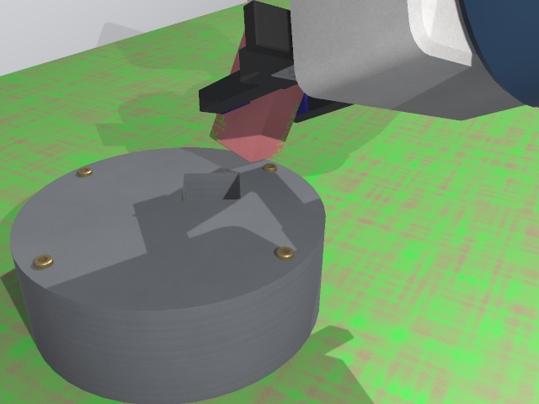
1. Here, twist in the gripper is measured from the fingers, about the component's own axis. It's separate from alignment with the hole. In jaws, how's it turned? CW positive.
-21°
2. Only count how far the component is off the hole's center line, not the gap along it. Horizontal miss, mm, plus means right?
16 mm
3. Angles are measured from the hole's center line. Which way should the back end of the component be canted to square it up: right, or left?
It should be canted left.
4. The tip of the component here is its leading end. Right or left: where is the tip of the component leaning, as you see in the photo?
left
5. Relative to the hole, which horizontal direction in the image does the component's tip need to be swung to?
Right
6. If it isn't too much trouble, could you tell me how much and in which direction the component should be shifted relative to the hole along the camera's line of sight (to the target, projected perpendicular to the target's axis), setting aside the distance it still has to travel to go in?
8 mm toward the camera
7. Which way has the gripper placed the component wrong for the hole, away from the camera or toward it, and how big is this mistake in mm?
Away from the camera, 8 mm.
